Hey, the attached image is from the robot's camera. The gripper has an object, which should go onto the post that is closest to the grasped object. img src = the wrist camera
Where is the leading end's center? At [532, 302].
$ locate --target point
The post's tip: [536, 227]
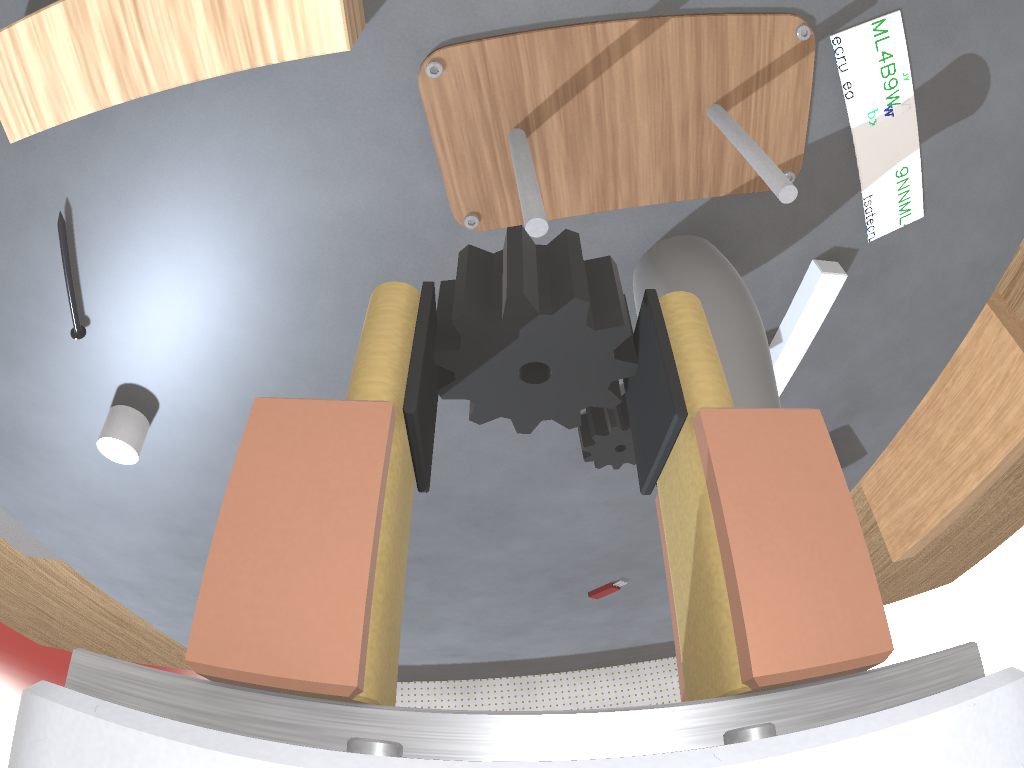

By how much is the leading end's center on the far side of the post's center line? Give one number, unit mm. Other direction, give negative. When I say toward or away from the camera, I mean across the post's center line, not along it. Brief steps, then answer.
Leading end at [532, 302], post at [536, 227]
Gap along the axis ≈ 23.9 mm
Pushed straight on, it lands at [520, 231]
Its miss has a component of 0.9 px away from the camera
Scale that way ≈ 3.73 px/mm
Offset = 0.9 / 3.73 = 0.2 mm
Answer: 0.2

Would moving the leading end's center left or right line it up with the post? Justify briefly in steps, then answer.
Leading end at [532, 302], post at [536, 227]
Gap along the axis ≈ 23.9 mm
Pushed straight on, it lands at [520, 231]
Its miss has a component of 17.0 px left
Scale that way ≈ 4.55 px/mm
Offset = 17.0 / 4.55 = 3.7 mm
Answer: Right
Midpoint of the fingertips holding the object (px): [536, 330]
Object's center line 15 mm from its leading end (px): [534, 360]
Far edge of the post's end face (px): [538, 237]
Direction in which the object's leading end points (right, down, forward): [0.00, -0.76, 0.66]
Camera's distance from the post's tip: 12.7 cm
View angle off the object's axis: 42°
